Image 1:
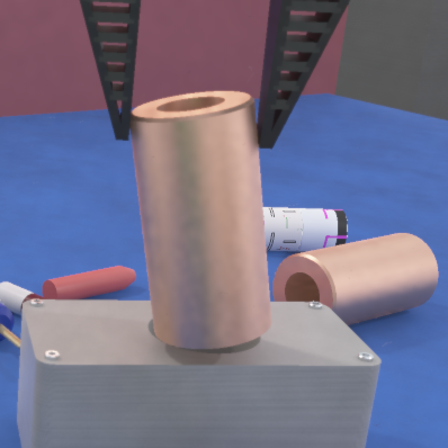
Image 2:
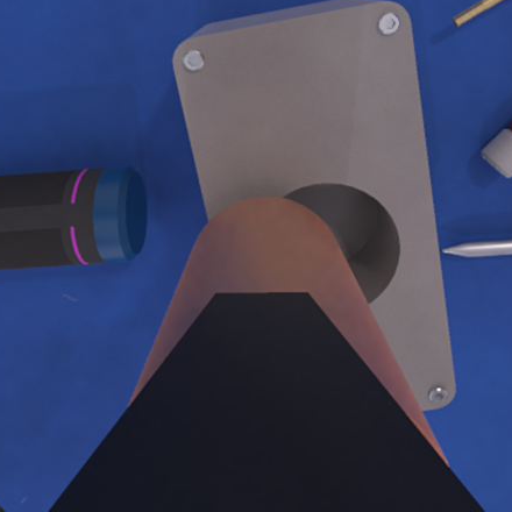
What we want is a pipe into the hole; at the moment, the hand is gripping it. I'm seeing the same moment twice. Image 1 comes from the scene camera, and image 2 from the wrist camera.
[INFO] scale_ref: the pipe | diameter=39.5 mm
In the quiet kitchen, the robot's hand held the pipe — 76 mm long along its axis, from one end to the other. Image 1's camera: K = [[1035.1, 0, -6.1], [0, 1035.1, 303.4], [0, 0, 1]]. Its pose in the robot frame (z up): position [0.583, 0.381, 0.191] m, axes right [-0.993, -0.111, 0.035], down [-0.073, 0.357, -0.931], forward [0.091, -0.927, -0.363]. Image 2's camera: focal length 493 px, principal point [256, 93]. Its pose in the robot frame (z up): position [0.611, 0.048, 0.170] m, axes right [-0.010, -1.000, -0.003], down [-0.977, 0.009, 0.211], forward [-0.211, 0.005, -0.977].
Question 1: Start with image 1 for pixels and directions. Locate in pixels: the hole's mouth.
[203, 331]

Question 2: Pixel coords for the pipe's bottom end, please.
[212, 325]

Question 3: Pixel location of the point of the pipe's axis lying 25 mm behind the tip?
[205, 256]

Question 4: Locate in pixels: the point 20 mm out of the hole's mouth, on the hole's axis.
[210, 278]

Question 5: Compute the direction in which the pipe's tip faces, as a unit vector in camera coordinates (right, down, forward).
[0.16, 0.93, 0.34]

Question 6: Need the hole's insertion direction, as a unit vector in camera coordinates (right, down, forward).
[-0.04, 0.93, 0.36]

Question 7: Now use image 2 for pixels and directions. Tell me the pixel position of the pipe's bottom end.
[266, 273]

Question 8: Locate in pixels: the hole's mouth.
[326, 252]

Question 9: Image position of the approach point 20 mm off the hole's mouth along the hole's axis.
[337, 298]

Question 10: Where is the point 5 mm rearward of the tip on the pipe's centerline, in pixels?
[266, 281]

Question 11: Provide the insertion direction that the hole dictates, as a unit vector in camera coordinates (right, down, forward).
[0.00, -0.21, 0.98]

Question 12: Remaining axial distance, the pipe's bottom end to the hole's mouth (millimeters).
9 mm

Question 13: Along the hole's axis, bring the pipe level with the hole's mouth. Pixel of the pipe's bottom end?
[265, 255]

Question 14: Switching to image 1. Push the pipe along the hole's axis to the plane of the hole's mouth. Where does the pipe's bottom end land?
[209, 349]

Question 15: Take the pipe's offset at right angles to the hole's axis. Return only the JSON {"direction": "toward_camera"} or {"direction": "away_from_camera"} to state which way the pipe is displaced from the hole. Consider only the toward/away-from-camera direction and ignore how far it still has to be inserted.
{"direction": "toward_camera"}

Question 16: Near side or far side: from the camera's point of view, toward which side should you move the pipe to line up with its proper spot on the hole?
Far side

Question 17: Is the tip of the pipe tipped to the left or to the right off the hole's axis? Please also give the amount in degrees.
11° right

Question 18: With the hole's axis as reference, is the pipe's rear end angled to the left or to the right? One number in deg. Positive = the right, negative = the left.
-11

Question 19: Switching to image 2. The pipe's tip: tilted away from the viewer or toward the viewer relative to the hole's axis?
Away

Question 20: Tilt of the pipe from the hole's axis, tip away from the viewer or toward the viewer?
Away
